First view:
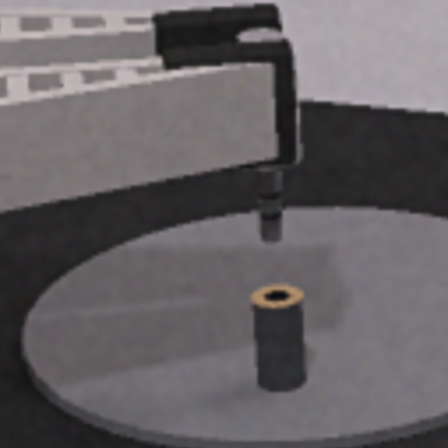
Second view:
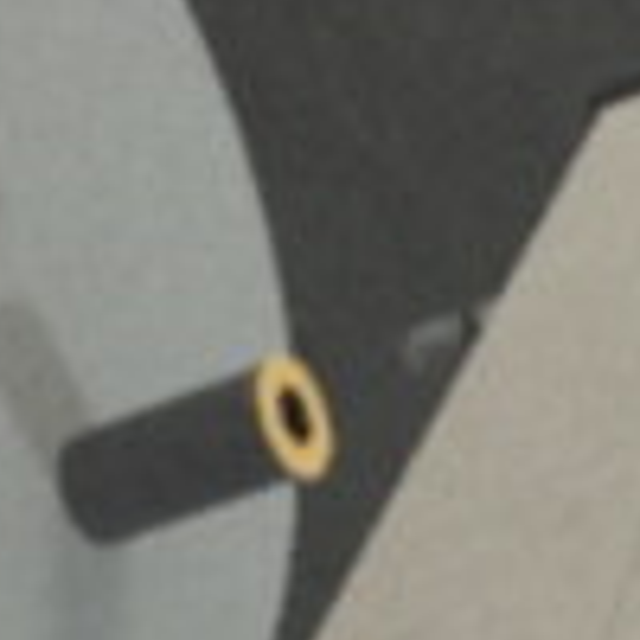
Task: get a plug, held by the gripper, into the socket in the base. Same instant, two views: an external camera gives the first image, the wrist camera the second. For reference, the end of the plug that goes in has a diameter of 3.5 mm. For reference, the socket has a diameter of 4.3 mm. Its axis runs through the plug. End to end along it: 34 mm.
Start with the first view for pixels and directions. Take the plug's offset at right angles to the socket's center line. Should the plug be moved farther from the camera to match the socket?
No
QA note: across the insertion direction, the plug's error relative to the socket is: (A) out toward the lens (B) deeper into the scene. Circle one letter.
B
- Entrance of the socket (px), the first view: [277, 296]
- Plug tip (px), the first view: [271, 240]
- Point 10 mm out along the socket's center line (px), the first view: [273, 238]
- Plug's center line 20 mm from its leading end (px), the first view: [265, 122]
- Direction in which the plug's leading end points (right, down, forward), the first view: [-0.01, 0.93, 0.37]
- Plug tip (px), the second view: [415, 359]
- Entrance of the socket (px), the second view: [294, 415]
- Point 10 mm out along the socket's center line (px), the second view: [432, 364]
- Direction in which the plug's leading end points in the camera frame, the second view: [-0.91, 0.37, 0.19]
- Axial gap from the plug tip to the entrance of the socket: 9 mm
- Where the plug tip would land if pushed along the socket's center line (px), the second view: [286, 407]
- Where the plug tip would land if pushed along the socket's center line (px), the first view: [274, 294]
